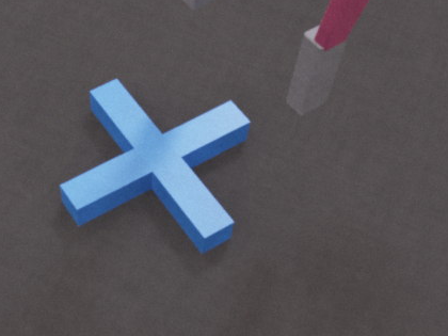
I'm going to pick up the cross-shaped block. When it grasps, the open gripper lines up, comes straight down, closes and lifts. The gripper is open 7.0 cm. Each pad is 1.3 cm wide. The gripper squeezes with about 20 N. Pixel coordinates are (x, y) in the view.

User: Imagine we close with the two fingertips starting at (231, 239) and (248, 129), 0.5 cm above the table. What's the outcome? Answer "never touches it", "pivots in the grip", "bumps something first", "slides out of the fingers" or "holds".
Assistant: bumps something first
